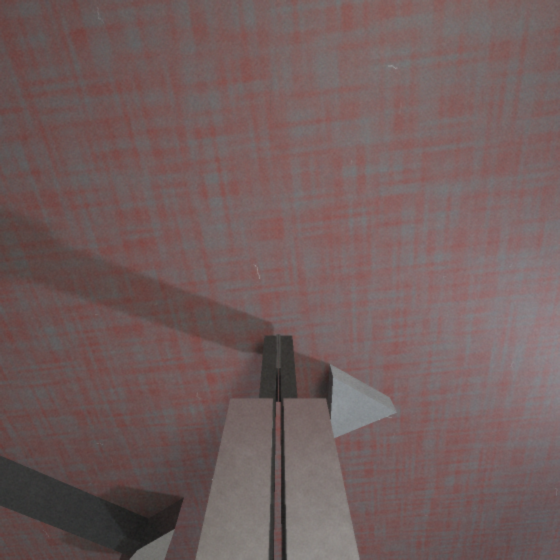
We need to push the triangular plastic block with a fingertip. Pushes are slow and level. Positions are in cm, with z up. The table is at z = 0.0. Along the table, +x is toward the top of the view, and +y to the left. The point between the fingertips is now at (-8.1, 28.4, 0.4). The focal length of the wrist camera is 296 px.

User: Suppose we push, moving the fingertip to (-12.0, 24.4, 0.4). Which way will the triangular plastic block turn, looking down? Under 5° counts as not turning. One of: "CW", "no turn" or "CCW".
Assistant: no turn
